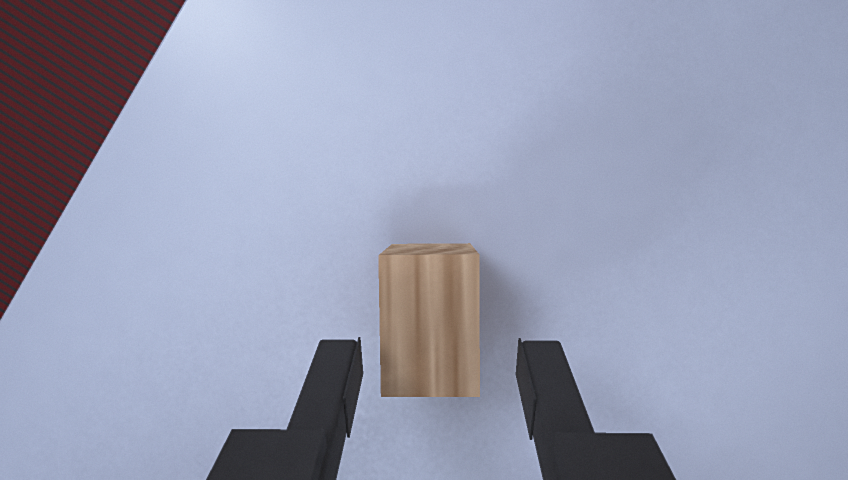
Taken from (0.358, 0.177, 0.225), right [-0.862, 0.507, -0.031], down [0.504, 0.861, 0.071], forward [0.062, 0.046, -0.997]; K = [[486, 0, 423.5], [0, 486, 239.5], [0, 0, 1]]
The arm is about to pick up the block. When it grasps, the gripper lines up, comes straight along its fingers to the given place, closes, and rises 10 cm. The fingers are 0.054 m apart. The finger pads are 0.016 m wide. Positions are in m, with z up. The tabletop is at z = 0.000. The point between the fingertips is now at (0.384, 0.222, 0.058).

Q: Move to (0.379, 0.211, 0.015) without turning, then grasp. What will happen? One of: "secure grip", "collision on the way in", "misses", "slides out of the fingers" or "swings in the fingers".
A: secure grip

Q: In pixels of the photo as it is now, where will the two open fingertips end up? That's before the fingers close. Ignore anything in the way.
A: (374, 297) and (498, 298)

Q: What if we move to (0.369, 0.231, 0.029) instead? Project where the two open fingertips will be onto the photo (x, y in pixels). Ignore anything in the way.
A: (416, 333) and (548, 333)

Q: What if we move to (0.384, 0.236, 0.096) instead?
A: (365, 440) and (564, 443)

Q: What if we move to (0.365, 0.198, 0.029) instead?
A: (384, 260) and (518, 260)

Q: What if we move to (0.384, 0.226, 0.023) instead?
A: (380, 337) and (508, 338)

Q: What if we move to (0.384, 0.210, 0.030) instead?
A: (357, 308) and (490, 308)

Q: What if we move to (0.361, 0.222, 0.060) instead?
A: (419, 323) and (578, 324)

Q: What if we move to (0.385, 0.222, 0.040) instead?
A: (368, 341) and (508, 342)
